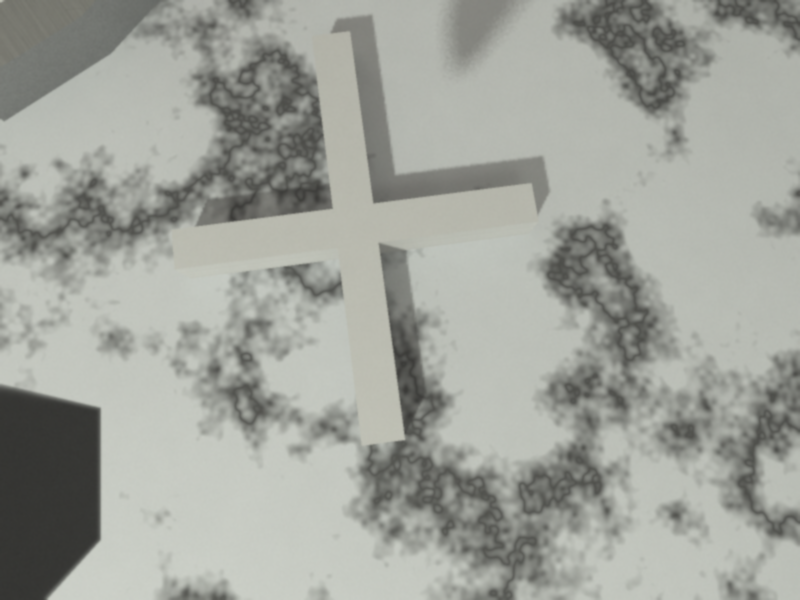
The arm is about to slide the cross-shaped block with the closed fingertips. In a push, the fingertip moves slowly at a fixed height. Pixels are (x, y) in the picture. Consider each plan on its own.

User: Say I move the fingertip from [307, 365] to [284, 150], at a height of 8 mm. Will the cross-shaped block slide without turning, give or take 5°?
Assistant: No.

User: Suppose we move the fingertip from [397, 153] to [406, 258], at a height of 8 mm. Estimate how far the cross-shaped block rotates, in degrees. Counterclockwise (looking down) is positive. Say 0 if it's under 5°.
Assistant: -19

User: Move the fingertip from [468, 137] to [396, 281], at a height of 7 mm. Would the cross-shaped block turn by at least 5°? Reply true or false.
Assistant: true
